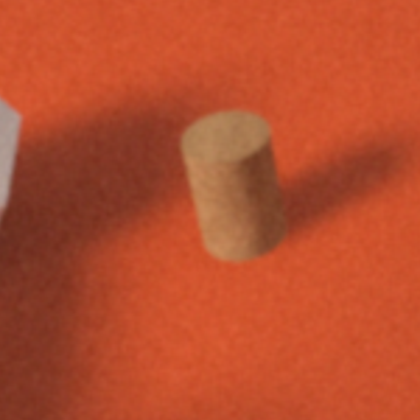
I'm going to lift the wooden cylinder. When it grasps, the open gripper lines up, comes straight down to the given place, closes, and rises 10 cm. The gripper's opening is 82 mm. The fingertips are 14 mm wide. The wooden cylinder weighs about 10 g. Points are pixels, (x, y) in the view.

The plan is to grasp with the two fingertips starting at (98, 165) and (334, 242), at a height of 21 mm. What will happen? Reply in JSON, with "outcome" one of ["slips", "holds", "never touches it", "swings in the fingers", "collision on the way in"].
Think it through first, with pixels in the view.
Way in: clear.
The fingers overlap it by 15 mm from their tips.
Width at the pads: 22 mm
Once gripped, the pads press on it about 15° from head-on.
Weight: about 10 g
Center of mass: (236, 186), 9 mm horizontally from the middle of where it's gripped
The pads can hold that.
Answer: {"outcome": "holds"}
